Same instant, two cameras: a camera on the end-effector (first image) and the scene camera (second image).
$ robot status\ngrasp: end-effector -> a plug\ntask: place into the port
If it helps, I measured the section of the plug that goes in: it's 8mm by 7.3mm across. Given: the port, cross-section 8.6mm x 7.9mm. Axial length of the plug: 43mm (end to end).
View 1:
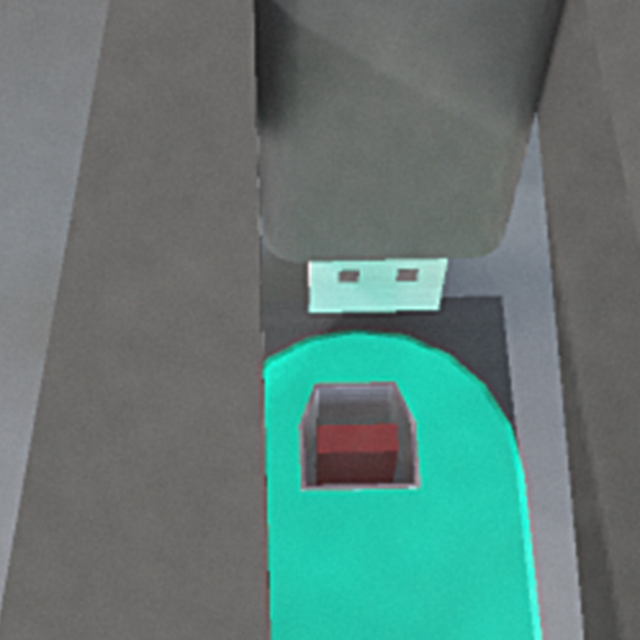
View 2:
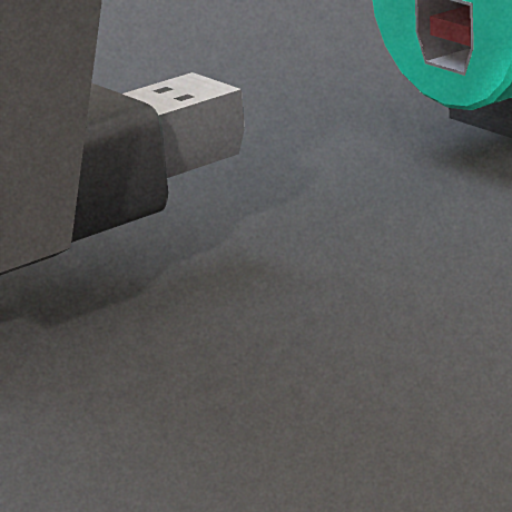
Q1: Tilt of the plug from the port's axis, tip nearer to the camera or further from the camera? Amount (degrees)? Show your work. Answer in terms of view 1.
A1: If it were straight, the plug would be seen about 23° from end-on
It's seen about 24° from end-on
Its rear end leans 24 - 23 = 1° further from the camera, so its tip points nearer to the camera
Answer: 1° nearer
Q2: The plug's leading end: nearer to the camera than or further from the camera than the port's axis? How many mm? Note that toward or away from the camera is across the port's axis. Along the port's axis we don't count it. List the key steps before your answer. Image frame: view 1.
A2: View 1: tip at (370, 258), port at (357, 435)
View 2: tip at (221, 113), port at (444, 32)
Let g be the gap along the axis, d the offset away from view 1's camera, and s the offset to the right in view 1
s ≈ -0.4 mm
In view 1 it looks 11.0 mm out along the axis: 0.29 g + 0.96 d = 11.0
In view 2 it looks 24.4 mm out along the axis: 0.76 g + 0.34 d + 0.56 s = 24.4
Solving: g = 31.5 mm, d = 1.9 mm
Answer: 1.9 mm further
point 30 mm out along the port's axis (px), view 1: (372, 295)
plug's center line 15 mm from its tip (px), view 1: (381, 149)
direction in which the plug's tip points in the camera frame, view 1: [0.03, 0.55, 0.84]
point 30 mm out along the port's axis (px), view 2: (233, 93)
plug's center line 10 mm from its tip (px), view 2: (142, 139)
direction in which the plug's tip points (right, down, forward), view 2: [0.70, -0.31, 0.64]
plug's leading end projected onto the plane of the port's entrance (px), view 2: (445, 47)
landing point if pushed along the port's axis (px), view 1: (355, 413)
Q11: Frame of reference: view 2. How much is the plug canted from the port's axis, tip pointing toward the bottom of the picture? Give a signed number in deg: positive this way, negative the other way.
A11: -1
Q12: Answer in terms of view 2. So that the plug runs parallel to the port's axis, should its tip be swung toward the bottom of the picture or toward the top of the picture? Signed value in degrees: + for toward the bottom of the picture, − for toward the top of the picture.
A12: 1
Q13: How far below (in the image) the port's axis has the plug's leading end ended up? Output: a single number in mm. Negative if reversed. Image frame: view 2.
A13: 1.7
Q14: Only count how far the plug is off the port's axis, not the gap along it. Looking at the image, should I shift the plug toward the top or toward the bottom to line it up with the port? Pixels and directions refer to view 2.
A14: Shift it toward the top of the image.
